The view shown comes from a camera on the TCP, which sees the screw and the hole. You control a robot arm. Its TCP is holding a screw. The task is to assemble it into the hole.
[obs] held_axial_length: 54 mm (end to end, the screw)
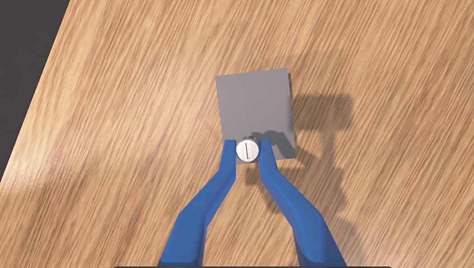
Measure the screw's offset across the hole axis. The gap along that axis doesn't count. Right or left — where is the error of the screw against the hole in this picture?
Left
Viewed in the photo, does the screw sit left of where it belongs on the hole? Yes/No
Yes
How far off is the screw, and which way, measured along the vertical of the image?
4 mm toward the top
